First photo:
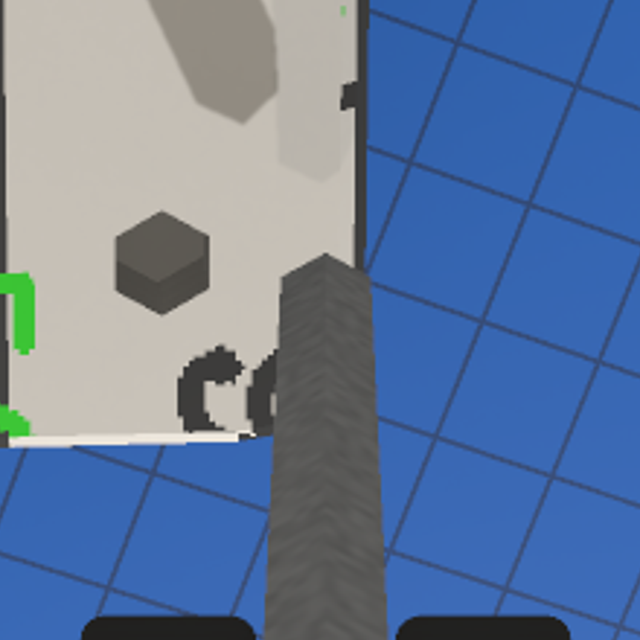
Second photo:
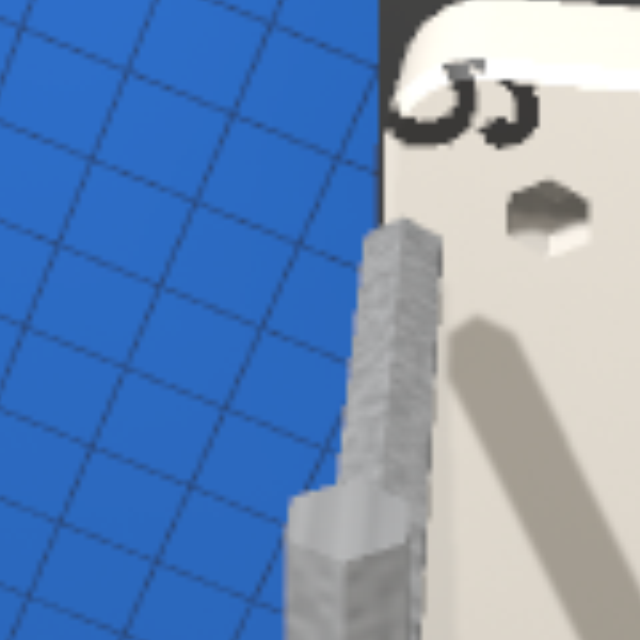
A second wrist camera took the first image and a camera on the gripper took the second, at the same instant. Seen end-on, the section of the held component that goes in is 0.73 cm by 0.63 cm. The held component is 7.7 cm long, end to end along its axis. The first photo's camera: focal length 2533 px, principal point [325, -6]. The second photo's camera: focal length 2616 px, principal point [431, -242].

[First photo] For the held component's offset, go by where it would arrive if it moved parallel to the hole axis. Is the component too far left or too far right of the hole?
right
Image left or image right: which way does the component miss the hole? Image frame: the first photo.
Image right
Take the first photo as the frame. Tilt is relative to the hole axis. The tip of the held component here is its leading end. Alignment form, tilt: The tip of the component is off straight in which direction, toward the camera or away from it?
The tip is off straight by 3° toward the camera.
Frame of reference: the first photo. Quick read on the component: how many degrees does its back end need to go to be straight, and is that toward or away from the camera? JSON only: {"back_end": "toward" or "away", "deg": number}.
{"back_end": "toward", "deg": 3}
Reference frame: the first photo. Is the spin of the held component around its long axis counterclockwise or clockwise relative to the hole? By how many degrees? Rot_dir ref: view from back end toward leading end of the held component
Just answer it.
counterclockwise, 1°
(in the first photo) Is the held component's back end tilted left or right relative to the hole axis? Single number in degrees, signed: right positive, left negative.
-7
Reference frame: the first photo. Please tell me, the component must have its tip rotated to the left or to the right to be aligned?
To the left.
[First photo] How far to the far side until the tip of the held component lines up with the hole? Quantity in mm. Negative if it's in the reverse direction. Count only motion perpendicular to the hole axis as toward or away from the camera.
-3.2
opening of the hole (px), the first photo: [161, 263]
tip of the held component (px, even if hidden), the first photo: [325, 299]
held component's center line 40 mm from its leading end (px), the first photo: [325, 560]
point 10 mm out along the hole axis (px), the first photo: [167, 303]
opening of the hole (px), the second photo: [548, 218]
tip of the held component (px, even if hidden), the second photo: [403, 253]
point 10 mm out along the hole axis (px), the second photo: [537, 286]
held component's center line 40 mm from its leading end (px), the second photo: [378, 549]
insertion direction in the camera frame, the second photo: [0.13, -0.39, 0.91]
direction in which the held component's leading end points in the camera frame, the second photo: [0.03, -0.32, 0.95]
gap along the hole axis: 7.9 mm
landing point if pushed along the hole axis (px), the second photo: [416, 201]
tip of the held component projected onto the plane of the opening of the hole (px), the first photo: [314, 268]
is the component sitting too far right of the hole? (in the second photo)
no
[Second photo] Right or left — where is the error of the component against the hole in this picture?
Left
